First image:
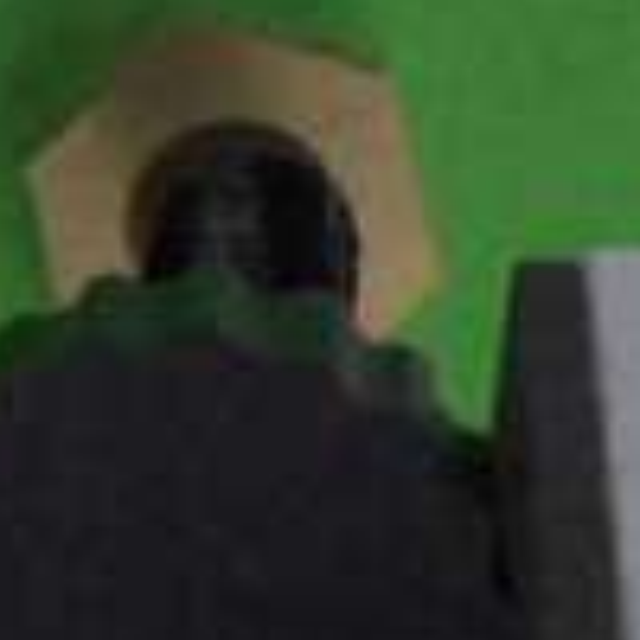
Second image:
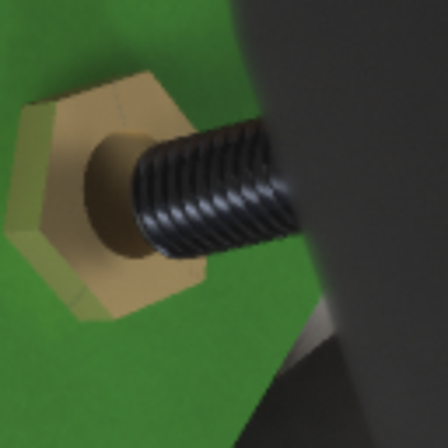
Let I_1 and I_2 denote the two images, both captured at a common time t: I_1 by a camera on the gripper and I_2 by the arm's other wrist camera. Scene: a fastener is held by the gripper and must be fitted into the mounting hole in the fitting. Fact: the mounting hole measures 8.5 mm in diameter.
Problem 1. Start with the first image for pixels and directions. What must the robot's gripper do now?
Swing the fastener's back end 6° to the right, pivoting on its tip. Move the fastener 0.001 m to the left. Then push it straight in.
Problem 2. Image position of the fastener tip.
[257, 241]
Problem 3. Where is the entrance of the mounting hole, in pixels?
[233, 225]
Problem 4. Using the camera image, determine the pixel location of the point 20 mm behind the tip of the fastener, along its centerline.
[229, 393]
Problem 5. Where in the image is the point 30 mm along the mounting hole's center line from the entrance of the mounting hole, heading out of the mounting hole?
[281, 467]
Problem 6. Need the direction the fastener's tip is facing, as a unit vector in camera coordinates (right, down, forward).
[0.10, -0.20, 0.98]
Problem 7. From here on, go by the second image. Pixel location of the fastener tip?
[171, 202]
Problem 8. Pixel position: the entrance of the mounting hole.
[132, 193]
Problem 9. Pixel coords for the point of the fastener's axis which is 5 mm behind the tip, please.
[225, 188]
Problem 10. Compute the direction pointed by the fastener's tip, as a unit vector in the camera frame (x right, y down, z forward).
[-0.78, 0.14, 0.61]
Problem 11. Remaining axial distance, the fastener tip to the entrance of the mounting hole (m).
0.003 m
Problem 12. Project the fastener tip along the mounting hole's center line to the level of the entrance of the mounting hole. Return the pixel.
[136, 205]
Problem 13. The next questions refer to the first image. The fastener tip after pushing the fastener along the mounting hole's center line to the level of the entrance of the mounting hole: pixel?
[252, 219]
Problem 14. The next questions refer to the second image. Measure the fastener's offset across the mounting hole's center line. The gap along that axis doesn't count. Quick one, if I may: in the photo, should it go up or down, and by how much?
Up, 1 mm
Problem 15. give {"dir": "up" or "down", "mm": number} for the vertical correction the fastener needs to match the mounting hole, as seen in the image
{"dir": "up", "mm": 1}
